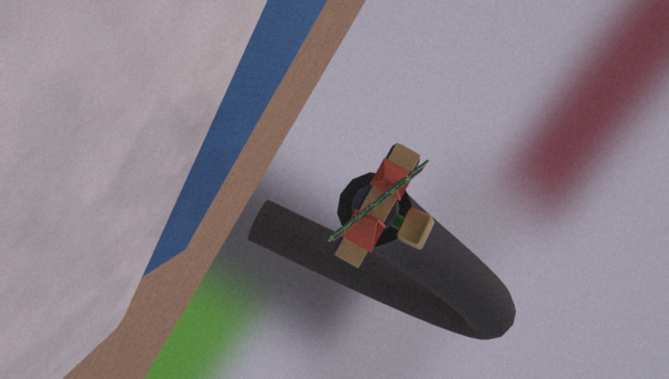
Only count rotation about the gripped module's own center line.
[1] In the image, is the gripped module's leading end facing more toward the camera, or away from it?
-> Toward

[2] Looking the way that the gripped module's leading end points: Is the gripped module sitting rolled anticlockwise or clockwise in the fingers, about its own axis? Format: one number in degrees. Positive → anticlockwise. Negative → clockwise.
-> +23

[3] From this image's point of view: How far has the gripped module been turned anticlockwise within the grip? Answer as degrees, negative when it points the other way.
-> -23
